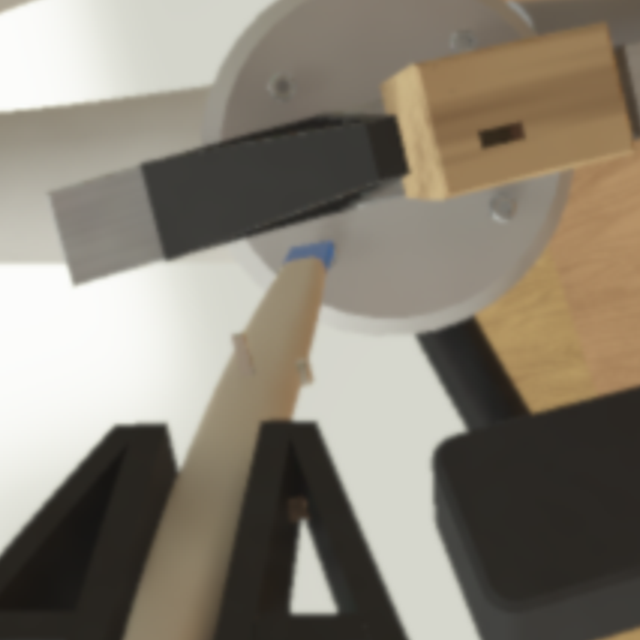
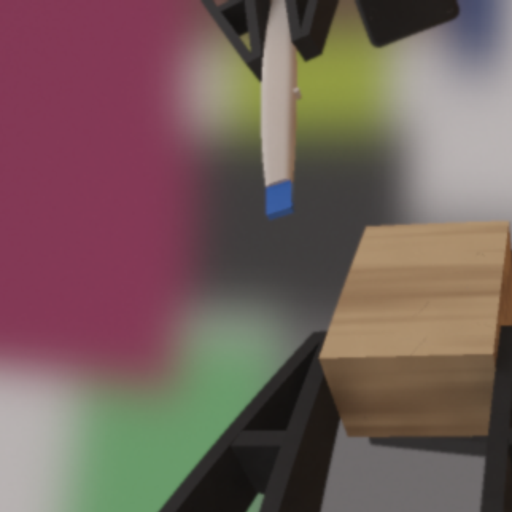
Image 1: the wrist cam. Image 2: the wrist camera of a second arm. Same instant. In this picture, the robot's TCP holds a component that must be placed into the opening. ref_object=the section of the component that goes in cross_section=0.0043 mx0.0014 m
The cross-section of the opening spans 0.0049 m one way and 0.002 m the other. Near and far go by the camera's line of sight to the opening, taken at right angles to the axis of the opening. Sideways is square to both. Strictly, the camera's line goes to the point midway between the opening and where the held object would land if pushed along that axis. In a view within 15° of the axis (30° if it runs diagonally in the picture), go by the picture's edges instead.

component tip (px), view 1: (312, 249)
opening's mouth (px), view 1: (501, 135)
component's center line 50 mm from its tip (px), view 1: (217, 499)
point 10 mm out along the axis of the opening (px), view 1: (523, 131)
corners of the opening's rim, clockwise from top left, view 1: (477, 131), (521, 121), (526, 138), (481, 149)
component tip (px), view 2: (280, 213)
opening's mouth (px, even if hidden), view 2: (419, 250)
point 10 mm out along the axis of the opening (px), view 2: (429, 215)
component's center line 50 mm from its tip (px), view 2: (280, 46)
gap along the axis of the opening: 3.0 mm
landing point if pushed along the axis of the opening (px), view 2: (274, 224)
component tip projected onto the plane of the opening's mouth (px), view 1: (310, 248)
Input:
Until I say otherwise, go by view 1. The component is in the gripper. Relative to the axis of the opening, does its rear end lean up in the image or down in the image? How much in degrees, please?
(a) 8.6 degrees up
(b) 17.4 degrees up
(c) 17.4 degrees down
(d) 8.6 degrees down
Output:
c
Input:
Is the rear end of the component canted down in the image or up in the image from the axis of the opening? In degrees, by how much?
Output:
down, 17.4 degrees
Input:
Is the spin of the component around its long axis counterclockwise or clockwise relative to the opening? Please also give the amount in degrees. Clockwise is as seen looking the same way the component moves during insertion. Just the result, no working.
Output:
clockwise, 3.0 degrees
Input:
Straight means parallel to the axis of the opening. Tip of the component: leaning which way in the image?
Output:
Right
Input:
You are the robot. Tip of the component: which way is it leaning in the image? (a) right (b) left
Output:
a
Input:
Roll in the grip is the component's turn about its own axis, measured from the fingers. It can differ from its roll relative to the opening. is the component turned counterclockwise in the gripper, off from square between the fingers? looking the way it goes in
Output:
yes
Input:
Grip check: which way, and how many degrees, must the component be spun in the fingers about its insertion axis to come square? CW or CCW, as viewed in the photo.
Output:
CW 8.7°
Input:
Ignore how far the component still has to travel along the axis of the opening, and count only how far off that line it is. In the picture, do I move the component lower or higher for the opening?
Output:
Move it higher in the picture.
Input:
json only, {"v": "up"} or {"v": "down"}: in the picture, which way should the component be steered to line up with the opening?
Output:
{"v": "up"}
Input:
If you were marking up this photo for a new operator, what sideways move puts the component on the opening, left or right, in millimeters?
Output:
Right, 20.4 mm
